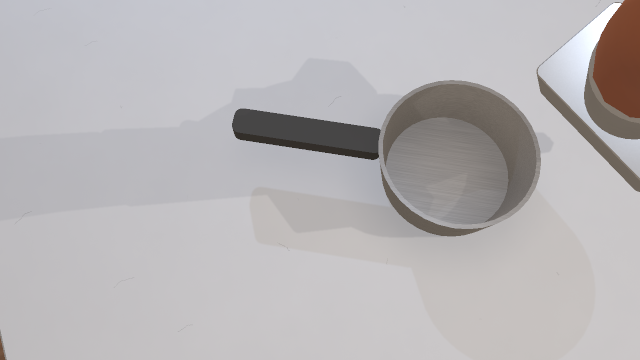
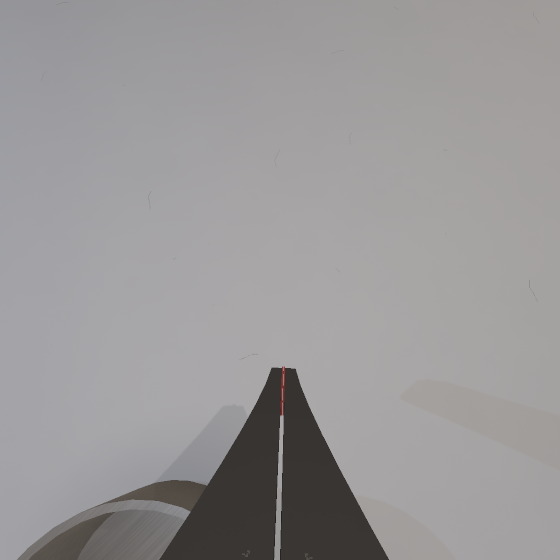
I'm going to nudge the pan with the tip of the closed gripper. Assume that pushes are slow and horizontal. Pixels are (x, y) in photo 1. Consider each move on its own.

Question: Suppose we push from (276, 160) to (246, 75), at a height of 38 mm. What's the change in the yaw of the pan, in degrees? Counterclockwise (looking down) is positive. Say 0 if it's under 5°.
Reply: -18

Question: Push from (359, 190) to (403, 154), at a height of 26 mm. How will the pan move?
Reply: It slides, and turns clockwise by about 15° (seen from above).

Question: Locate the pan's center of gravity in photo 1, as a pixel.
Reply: (439, 163)

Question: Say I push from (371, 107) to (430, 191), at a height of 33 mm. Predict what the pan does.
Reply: It slides, and turns counterclockwise by about 40° (seen from above).
